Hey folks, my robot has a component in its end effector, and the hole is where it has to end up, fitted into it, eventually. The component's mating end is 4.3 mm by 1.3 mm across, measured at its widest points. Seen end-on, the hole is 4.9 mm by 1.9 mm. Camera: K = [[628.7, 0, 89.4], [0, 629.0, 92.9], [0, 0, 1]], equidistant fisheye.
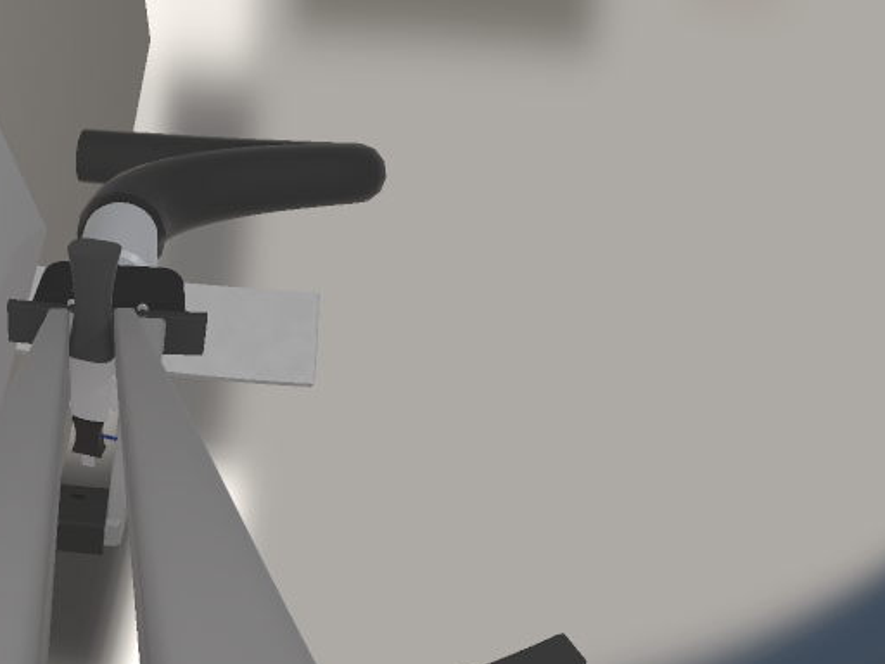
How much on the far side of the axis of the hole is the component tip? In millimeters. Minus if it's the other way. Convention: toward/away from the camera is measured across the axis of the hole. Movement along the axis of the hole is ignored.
-1.7

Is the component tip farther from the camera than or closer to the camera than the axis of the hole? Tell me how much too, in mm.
closer, 1.7 mm

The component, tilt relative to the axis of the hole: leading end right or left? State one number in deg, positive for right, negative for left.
0

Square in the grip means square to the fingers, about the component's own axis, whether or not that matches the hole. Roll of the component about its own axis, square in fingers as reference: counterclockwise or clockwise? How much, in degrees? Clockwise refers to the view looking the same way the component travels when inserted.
Can't tell exactly from this view: probably between 51° clockwise and 8° clockwise. A closer look or another angle would help.

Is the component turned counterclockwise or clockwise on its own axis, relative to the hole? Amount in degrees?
Hard to tell from this view: probably between 44° clockwise and 1° clockwise. A closer look or another angle would help.

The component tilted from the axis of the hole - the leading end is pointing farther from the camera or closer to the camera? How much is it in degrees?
farther, 1°

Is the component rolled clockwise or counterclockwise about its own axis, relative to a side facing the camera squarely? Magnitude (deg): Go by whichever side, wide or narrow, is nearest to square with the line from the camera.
Hard to tell from this view: probably between 37° clockwise and 6° counterclockwise. I'd look again from closer, or from another side.
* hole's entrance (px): (77, 496)
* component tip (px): (88, 464)
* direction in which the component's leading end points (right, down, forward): [-0.02, 0.98, 0.22]
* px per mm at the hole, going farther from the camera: 2.2
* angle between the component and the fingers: 79°
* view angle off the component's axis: 44°
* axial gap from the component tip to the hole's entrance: 17.0 mm
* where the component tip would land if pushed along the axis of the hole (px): (87, 500)
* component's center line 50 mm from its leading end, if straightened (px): (92, 331)
